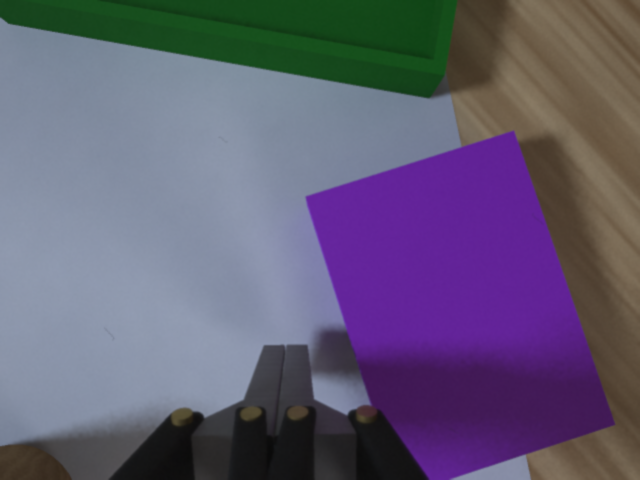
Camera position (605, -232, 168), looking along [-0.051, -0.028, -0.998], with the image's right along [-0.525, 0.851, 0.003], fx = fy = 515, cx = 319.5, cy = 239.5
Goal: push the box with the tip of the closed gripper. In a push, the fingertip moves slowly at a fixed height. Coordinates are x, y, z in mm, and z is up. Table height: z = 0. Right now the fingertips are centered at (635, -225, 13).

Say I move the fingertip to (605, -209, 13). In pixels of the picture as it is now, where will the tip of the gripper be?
(382, 309)

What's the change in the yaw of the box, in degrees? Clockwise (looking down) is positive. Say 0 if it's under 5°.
12

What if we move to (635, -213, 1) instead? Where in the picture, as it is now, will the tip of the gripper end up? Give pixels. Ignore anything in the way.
(318, 379)
